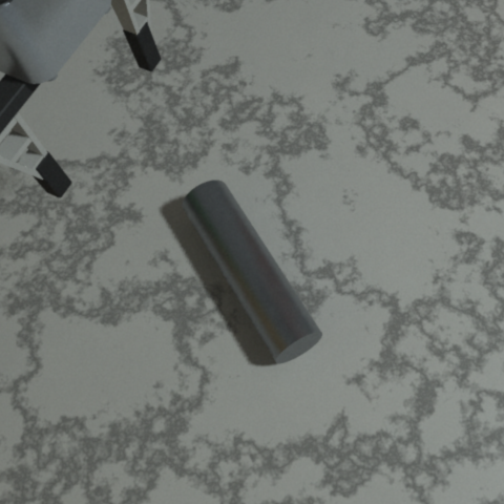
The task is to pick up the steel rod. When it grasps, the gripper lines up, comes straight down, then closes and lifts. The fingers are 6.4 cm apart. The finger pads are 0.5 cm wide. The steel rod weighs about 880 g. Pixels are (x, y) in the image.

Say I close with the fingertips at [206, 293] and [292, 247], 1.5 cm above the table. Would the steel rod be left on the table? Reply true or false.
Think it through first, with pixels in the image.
Way in: clear.
The fingers overlap it by 1.9 cm from their tips.
Width at the pads: 3.3 cm
Once gripped, the pads press on it head-on.
Weight: about 880 g
Center of mass: [249, 268], 0.1 cm horizontally from the middle of where it's gripped
The pads can hold that.
Answer: false
